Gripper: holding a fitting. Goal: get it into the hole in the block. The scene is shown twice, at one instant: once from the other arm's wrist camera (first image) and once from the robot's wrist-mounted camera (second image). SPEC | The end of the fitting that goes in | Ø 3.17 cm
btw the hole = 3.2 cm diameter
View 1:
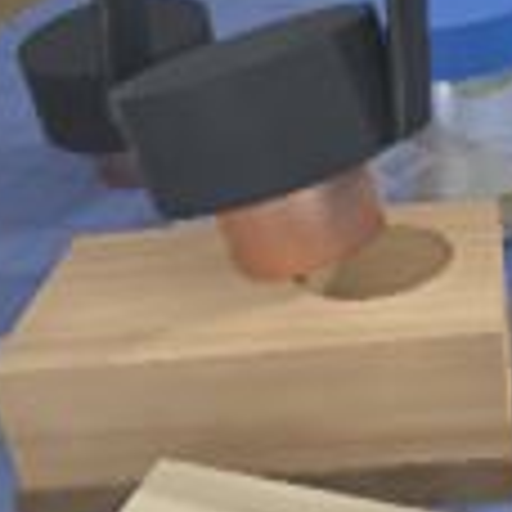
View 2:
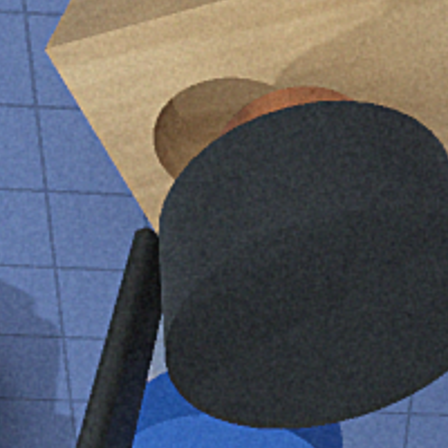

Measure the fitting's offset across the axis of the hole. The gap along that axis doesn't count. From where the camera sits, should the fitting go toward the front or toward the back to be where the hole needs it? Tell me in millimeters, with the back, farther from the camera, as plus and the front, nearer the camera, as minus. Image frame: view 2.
+3.0 mm
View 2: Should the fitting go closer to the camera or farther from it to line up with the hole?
Farther
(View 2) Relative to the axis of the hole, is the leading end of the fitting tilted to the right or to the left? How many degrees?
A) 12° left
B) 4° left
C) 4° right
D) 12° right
A
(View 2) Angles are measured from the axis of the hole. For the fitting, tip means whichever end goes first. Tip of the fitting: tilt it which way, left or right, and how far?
12° to the right
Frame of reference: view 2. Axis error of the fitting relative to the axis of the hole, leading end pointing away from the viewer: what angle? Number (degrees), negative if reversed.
-2
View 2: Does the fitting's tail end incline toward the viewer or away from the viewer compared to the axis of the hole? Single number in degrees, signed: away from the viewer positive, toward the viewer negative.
2
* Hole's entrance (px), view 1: (372, 260)
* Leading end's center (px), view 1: (312, 246)
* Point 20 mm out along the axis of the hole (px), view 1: (357, 166)
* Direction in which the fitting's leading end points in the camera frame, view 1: [0.31, 0.90, 0.31]
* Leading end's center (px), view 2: (294, 147)
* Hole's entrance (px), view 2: (235, 143)
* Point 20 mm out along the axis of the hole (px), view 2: (224, 217)
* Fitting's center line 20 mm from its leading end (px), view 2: (314, 225)
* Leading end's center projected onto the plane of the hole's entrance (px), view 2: (295, 136)
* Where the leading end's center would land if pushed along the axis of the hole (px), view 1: (315, 261)
